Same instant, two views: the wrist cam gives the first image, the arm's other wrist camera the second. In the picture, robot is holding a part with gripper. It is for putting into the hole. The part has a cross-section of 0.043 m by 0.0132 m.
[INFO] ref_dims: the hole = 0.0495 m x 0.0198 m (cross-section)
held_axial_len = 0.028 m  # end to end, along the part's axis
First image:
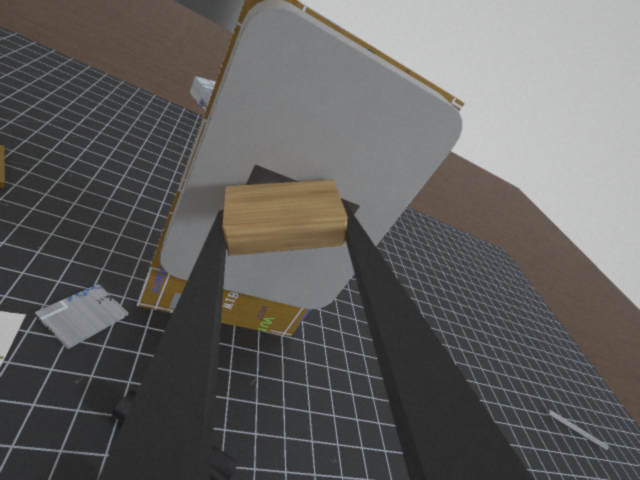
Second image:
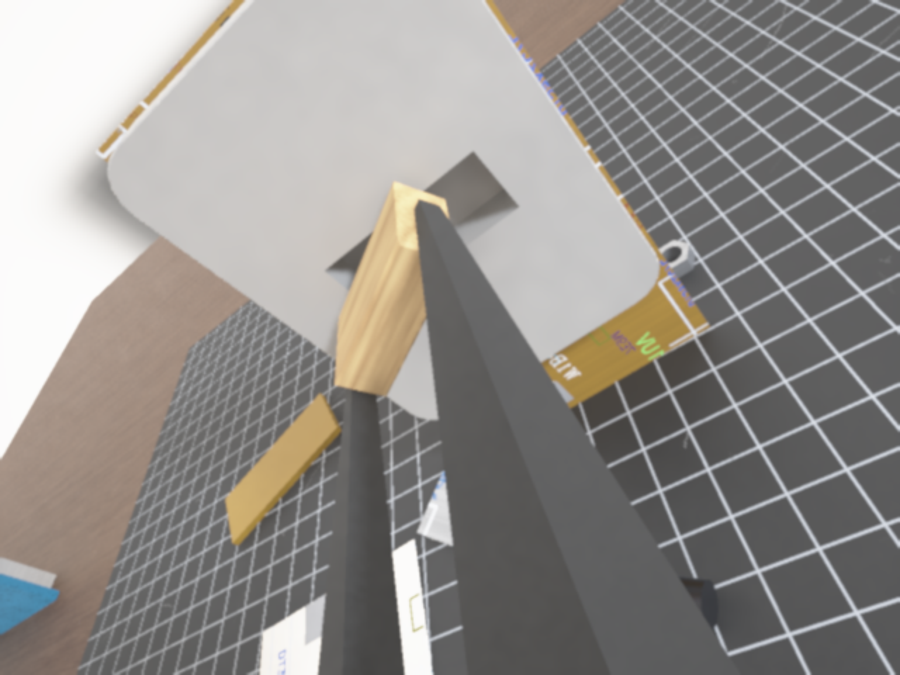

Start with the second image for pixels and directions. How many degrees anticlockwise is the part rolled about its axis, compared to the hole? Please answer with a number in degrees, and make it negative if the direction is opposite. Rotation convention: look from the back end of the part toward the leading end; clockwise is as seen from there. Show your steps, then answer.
Across its leading end, its midline runs from [367, 254] to [409, 266]
Matched to the hole, that would run from [372, 246] to [403, 274]
So it's rolled about 28° anticlockwise
Final answer: +28
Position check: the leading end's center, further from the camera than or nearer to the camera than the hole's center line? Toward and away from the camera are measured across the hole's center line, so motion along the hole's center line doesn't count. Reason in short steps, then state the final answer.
The second image: leading end at [388, 260], hole at [420, 239]
The first image: leading end at [281, 196], hole at [300, 204]
Let g be the gap along the axis, d the offset away from the second image's camera, and s the offset to the right in the second image
s ≈ -8.8 mm
In the second image it looks 4.1 mm out along the axis: 0.53 g + 0.85 d + 0.05 s = 4.1
In the first image it looks -7.1 mm across the axis (right is positive): -0.94 d + 0.33 s = -7.1
Solving: g = 1.4 mm, d = 4.5 mm
Final answer: Further
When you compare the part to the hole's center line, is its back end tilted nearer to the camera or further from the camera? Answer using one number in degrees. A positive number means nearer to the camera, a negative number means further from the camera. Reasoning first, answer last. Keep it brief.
If it were straight, the part would be seen about 33° from end-on
It's seen about 32° from end-on
Its back end leans 33 - 32 = 1° nearer to the camera, so its leading end points further from the camera
Final answer: +1
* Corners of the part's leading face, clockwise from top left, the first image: [228, 187], [331, 180], [330, 204], [232, 211]
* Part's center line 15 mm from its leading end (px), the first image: [284, 216]
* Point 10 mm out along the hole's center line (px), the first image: [303, 218]
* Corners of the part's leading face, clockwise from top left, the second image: [395, 184], [440, 199], [382, 325], [342, 314]
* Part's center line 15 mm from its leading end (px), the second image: [390, 294]
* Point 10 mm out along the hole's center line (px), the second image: [423, 260]
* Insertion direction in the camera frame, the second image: [-0.12, -0.64, 0.76]
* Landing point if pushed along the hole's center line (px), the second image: [388, 257]
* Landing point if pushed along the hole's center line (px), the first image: [281, 194]
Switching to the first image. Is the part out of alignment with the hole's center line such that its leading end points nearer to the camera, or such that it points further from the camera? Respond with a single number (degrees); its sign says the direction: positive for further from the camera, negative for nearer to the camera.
+1
